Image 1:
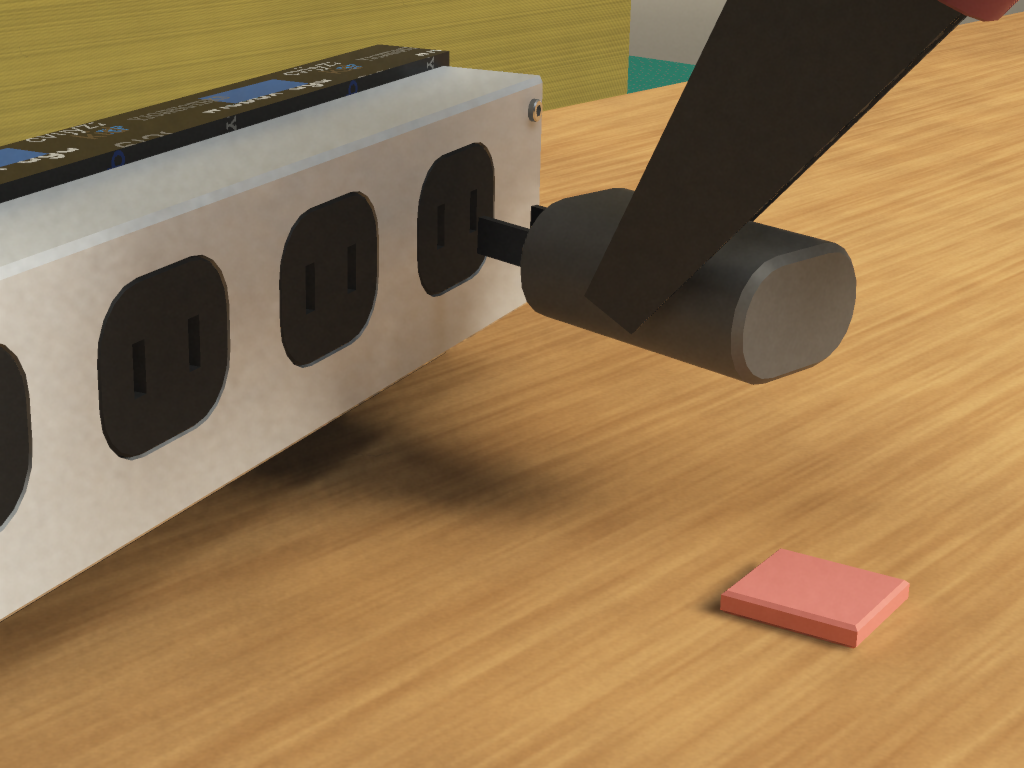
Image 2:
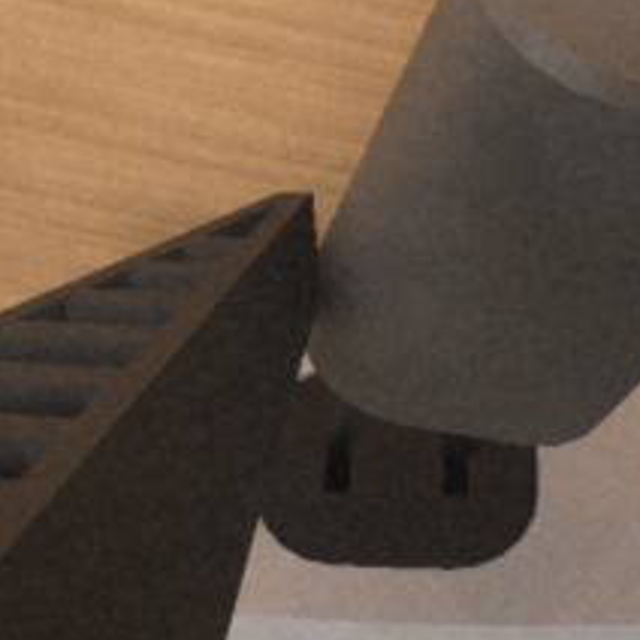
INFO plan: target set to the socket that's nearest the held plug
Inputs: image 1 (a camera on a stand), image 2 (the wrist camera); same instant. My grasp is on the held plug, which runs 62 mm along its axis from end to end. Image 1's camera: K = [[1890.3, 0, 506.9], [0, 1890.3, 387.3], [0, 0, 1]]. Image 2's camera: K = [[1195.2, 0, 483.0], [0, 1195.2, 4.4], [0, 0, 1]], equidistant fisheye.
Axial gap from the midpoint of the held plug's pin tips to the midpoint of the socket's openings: 10 mm
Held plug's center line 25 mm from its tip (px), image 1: (615, 260)
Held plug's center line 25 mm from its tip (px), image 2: (490, 300)
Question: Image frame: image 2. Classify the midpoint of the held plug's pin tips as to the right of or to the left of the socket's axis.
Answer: Right
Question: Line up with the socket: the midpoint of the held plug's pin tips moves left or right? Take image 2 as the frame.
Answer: Left
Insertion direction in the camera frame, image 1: [-0.91, -0.15, 0.39]
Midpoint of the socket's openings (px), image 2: (396, 463)
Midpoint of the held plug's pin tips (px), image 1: (505, 228)
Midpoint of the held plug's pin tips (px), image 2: (401, 423)
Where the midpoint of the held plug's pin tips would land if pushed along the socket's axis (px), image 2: (405, 461)
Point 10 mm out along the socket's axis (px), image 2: (392, 424)
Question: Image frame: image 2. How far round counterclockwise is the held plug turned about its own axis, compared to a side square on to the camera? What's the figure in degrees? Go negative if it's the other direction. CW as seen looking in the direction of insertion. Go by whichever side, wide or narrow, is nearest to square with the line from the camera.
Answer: +29
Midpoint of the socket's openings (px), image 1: (457, 218)
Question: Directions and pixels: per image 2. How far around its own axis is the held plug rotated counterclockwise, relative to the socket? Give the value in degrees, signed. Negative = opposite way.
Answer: 0
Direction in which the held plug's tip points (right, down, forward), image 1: [-0.71, -0.26, 0.65]
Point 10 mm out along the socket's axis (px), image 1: (510, 225)
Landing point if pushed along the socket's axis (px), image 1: (455, 221)
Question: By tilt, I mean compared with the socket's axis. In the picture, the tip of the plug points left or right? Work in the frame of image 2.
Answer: left
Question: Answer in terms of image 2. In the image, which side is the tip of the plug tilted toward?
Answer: Left
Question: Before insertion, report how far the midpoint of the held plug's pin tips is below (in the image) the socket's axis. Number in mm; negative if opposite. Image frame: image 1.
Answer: +1
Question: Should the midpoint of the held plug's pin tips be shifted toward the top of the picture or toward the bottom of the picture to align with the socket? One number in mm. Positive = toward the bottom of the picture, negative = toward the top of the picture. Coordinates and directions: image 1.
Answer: -1
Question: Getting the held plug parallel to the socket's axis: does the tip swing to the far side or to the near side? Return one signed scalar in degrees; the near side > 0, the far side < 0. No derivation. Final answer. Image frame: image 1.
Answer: +19
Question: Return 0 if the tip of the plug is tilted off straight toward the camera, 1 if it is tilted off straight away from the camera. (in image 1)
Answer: 1
